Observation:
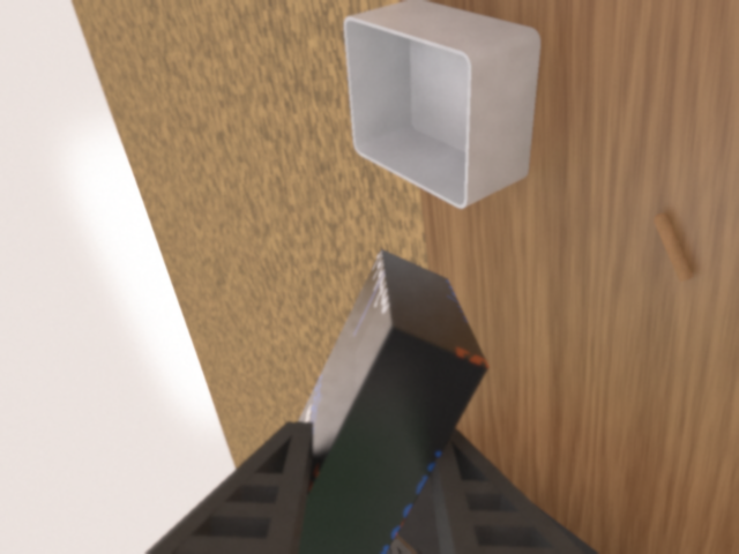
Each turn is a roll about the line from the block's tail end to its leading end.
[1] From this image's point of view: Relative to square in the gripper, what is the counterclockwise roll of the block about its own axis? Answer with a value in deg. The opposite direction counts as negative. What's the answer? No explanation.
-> -23
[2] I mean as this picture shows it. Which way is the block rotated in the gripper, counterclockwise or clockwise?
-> clockwise
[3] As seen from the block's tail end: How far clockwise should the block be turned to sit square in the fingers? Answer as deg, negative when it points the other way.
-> -23
